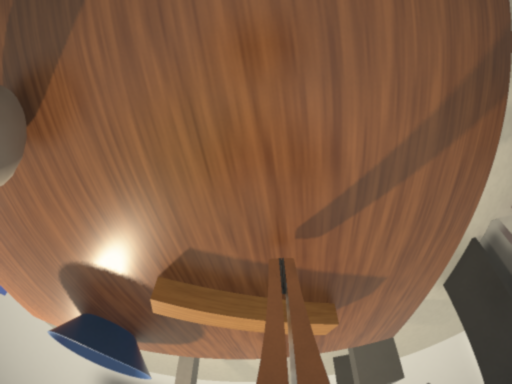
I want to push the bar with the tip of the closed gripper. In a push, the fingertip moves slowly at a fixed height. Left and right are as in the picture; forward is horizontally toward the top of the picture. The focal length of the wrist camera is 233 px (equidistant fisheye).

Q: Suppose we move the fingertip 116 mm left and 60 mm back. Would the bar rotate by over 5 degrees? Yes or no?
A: Yes

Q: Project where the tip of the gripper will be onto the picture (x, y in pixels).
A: (135, 298)

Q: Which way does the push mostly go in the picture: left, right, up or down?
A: left

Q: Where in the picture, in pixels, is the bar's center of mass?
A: (248, 313)
